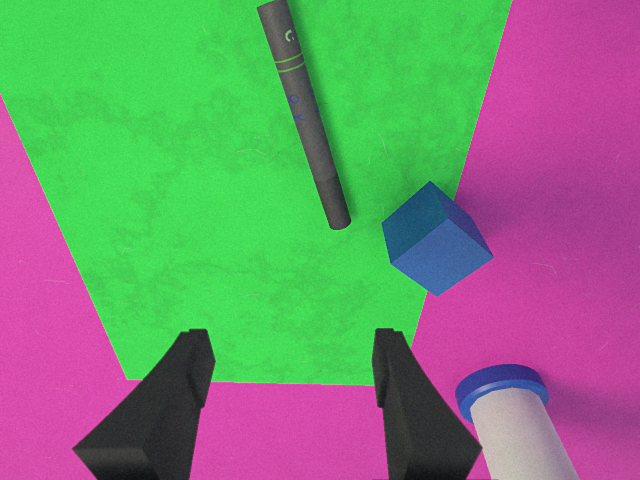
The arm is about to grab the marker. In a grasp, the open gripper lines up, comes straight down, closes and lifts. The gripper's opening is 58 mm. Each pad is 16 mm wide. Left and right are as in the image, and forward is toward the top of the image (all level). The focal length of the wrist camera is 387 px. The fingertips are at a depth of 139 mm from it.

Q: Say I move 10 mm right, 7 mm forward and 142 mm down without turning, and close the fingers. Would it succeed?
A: Yes.
